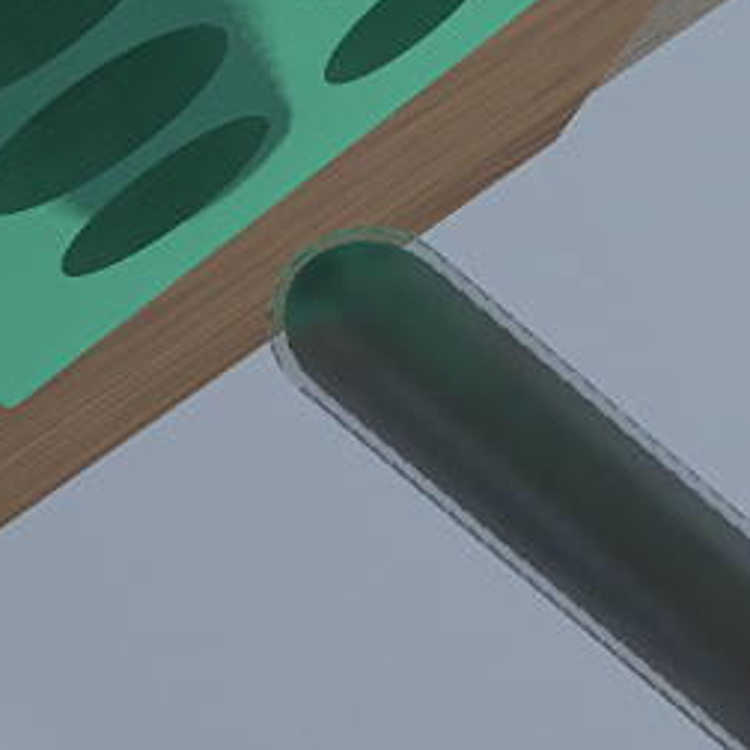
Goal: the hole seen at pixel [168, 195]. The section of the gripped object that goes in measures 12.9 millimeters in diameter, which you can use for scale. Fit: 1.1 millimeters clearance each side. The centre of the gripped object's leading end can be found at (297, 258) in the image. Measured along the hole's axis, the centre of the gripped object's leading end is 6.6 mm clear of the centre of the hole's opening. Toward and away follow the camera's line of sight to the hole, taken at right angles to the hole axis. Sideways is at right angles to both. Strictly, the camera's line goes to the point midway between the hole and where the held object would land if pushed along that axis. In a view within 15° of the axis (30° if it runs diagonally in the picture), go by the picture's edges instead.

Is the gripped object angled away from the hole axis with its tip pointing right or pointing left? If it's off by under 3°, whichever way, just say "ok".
Left
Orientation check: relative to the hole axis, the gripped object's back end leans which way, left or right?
Right
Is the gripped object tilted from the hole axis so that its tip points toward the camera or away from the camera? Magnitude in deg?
Toward, 3°
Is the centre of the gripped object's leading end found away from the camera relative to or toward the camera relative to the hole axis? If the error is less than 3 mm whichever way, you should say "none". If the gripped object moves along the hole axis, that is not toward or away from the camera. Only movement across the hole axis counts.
Away
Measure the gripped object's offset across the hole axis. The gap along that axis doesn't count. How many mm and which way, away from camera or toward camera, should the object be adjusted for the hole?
8.9 mm toward the camera.
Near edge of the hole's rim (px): (144, 171)
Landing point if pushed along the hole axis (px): (233, 189)
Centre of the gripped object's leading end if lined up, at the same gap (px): (238, 270)
